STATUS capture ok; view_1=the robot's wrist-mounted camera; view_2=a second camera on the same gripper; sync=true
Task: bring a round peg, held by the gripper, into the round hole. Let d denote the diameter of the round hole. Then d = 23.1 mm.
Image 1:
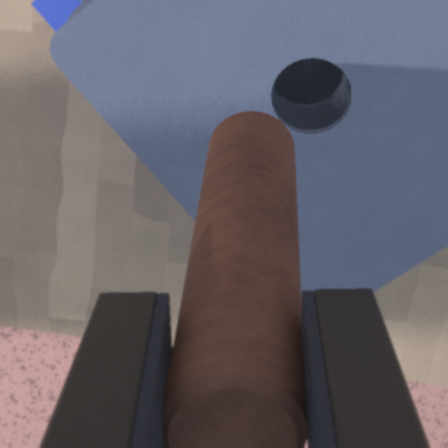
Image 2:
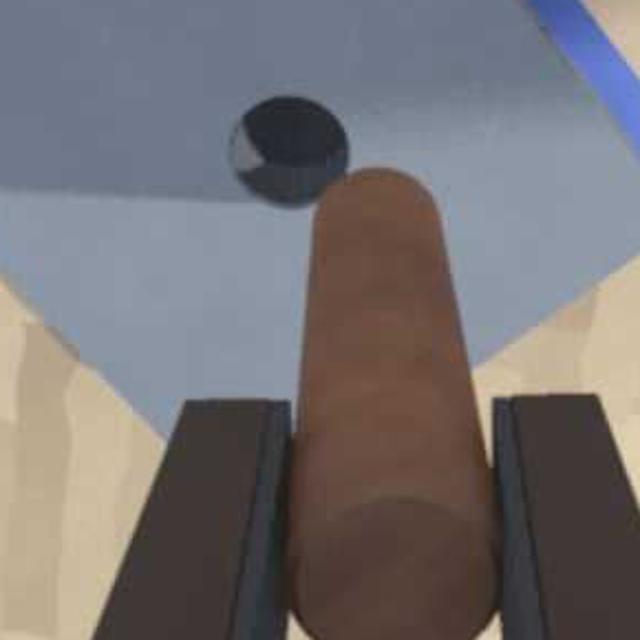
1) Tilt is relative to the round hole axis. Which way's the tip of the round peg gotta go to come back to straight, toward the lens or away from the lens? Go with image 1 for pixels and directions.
Away

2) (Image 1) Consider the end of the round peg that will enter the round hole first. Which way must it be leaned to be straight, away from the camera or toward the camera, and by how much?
Away from the camera, 2°

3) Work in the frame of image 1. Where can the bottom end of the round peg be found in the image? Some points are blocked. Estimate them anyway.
[251, 148]

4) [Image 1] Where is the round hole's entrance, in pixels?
[311, 96]

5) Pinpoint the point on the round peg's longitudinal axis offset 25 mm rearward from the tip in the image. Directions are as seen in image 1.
[248, 199]

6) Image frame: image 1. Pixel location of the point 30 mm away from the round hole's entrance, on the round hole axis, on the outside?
[318, 138]

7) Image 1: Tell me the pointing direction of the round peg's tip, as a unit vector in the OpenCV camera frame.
[0.04, -0.39, 0.92]

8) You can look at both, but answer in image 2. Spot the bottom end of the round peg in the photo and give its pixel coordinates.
[376, 225]

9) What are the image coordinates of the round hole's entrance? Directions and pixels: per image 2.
[289, 153]

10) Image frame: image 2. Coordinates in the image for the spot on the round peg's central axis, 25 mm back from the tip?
[380, 286]

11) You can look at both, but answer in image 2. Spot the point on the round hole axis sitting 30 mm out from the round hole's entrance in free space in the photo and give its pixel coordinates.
[277, 212]

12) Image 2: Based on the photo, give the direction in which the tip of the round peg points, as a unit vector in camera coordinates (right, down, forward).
[-0.03, -0.26, 0.96]

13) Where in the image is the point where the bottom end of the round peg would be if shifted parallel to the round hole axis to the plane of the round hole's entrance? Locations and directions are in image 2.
[377, 152]

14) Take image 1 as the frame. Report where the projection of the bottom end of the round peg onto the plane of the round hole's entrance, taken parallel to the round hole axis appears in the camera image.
[252, 96]

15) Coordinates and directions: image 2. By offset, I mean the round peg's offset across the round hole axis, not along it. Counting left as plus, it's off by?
-16.6 mm

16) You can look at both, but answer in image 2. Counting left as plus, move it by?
16.6 mm
